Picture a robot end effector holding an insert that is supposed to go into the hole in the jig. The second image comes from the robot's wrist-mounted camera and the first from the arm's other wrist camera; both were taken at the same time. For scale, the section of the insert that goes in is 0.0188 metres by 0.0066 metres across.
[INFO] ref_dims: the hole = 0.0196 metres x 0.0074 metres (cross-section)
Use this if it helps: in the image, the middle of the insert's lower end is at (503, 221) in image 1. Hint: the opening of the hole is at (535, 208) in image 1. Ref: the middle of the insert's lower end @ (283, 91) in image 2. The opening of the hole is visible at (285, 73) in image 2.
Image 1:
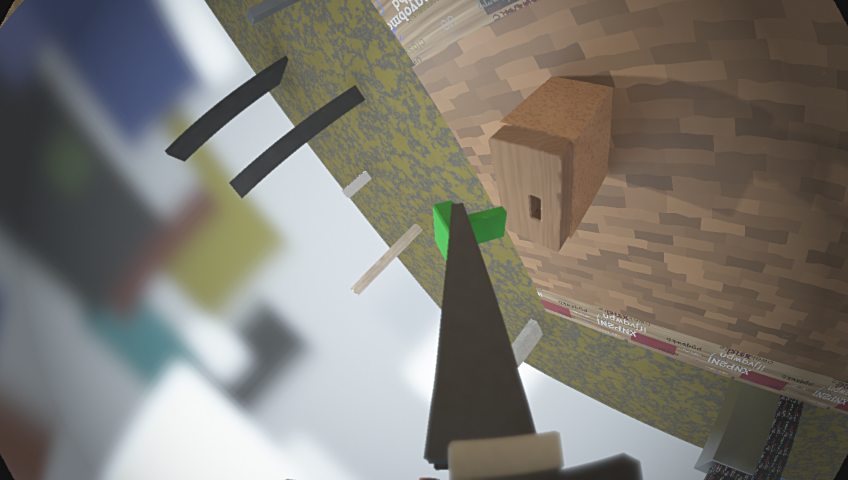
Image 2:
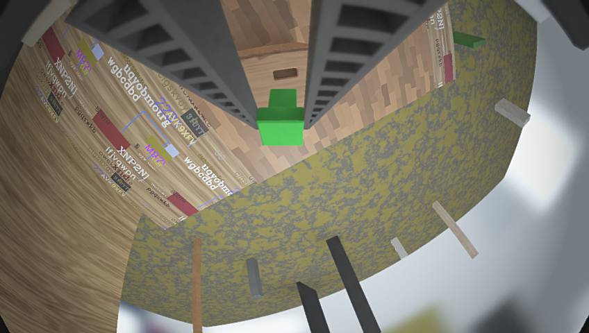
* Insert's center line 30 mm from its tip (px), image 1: (454, 234)
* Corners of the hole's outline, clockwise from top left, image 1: (529, 195), (540, 199), (540, 221), (530, 217)
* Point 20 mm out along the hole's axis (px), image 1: (518, 230)
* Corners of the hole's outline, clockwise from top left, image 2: (272, 71), (297, 67), (297, 76), (274, 79)
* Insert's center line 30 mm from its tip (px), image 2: (281, 125)
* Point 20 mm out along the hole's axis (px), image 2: (291, 78)
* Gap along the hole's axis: 23 mm
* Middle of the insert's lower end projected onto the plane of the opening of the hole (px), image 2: (278, 84)
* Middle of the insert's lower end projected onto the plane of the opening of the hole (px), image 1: (523, 196)

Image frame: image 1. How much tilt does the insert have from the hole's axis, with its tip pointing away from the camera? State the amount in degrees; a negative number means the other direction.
+0.8
